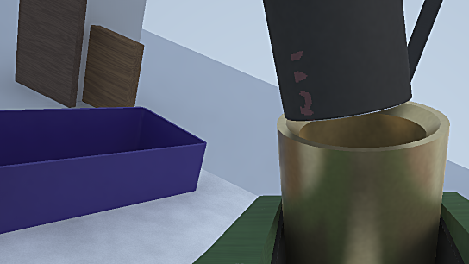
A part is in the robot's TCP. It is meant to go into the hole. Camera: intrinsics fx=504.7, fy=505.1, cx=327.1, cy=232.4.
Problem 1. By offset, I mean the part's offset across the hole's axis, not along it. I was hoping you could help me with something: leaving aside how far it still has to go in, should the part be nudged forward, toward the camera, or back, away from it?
back

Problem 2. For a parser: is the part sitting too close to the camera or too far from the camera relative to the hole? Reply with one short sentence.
It is too close to the camera.

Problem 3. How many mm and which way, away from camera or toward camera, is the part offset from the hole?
2 mm toward the camera.

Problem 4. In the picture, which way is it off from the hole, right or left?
left

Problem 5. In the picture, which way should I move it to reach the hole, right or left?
right

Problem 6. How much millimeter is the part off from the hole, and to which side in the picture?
2 mm to the left

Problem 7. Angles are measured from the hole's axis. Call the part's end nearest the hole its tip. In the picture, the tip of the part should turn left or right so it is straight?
left

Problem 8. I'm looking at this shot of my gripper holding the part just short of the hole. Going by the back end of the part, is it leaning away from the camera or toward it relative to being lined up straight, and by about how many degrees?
Away from the camera, 9°
